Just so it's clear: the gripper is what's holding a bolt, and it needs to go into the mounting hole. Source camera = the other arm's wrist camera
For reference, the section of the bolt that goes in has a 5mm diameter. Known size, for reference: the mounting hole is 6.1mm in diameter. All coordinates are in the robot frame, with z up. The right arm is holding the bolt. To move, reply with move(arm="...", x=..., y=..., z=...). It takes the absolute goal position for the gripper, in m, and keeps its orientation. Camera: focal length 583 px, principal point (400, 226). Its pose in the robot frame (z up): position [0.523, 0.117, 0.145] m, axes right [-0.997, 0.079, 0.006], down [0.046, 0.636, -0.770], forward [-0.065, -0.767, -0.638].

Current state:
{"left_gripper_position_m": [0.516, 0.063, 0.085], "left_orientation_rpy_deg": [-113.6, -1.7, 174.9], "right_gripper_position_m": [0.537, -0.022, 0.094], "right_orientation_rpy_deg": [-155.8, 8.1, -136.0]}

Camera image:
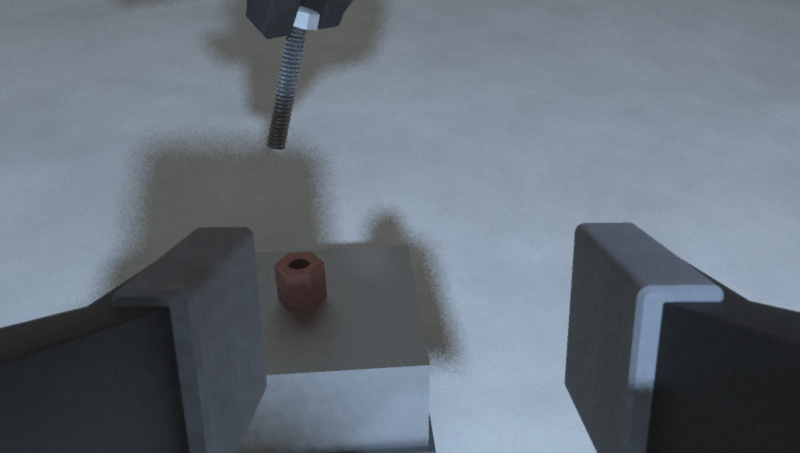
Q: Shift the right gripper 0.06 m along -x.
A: move(arm="right", x=0.477, y=-0.022, z=0.094)
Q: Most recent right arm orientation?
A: [-155.8, 8.1, -136.0]
